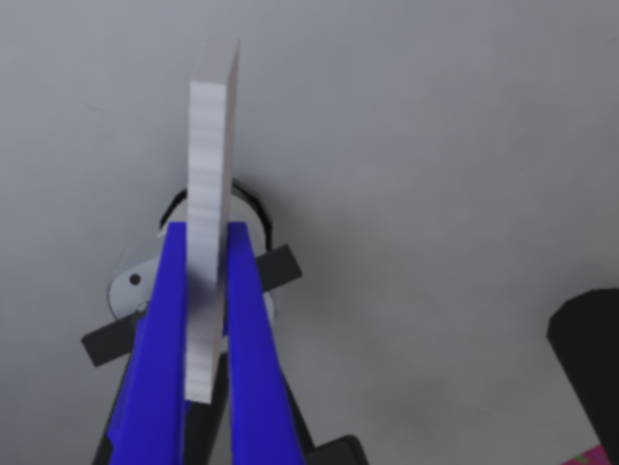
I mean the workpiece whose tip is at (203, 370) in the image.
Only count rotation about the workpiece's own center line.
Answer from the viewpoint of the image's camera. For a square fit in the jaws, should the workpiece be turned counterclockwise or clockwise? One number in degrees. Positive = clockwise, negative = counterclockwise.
-10
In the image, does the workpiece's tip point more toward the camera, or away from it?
away
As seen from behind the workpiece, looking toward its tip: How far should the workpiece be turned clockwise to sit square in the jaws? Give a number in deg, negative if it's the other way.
-10
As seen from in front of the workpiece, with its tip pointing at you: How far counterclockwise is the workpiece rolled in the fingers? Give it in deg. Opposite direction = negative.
10
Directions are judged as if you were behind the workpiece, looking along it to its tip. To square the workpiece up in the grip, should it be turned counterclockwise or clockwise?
counterclockwise
